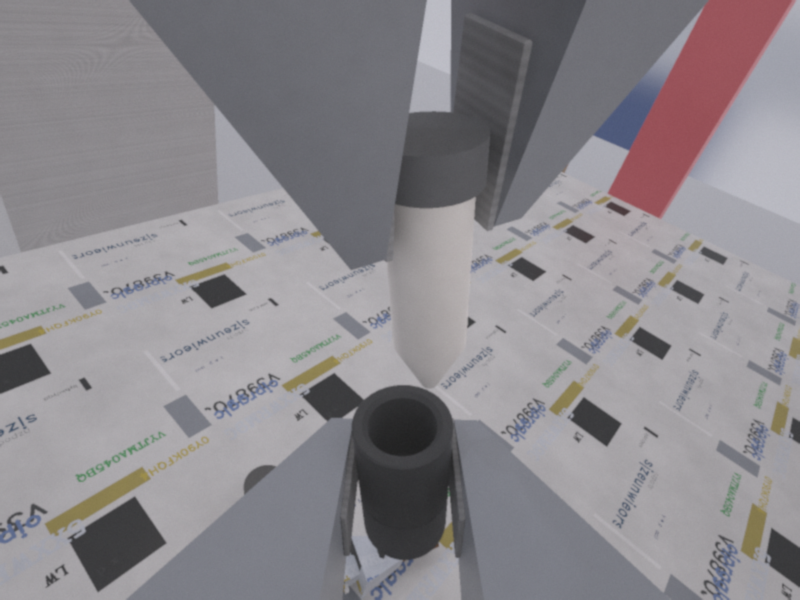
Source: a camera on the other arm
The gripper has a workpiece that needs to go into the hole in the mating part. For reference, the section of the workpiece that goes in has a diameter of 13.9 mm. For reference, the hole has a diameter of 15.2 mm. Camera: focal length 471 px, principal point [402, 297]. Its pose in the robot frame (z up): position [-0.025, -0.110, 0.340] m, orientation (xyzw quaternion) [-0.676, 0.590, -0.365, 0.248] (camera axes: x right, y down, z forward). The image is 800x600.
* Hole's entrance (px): [402, 422]
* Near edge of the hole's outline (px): [401, 453]
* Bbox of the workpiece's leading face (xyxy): [420, 375, 437, 388]
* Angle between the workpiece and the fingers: 6.5°
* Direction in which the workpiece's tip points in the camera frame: [0.04, 0.77, 0.64]
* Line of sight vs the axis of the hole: 37.2°
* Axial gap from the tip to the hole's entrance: 10.1 mm
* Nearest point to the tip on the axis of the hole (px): [401, 391]
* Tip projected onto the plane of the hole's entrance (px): [428, 413]
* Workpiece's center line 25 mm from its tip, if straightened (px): [432, 283]

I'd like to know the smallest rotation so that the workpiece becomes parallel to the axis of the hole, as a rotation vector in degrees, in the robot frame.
[1, 2, 0]

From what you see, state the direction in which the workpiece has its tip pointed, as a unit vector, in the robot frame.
[0.03, -0.24, -0.97]

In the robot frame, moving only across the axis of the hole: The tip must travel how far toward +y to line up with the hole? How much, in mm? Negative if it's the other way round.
+5.5

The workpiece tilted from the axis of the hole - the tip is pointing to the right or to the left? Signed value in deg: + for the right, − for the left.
+1.3

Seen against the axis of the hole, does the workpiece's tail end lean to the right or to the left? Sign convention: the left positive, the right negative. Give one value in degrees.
+1.3

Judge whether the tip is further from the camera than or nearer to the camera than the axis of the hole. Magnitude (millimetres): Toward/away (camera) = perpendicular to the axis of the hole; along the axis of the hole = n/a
2.4 mm further

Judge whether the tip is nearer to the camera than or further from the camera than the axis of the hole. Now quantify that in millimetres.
2.4 mm further

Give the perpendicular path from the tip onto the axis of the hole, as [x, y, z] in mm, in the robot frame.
[-2.5, 5.5, -1.2]

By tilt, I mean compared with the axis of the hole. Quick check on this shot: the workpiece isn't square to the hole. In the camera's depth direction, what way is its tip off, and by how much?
Away from the camera, 1.6°
